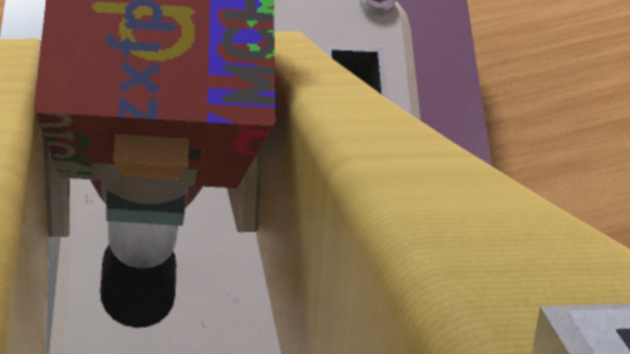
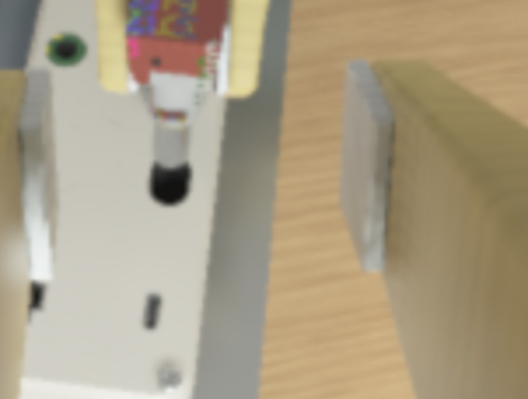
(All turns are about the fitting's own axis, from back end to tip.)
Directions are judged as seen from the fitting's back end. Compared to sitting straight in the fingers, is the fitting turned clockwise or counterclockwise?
clockwise

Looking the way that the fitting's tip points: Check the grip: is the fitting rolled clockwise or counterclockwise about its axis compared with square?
clockwise

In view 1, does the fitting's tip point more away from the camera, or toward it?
away
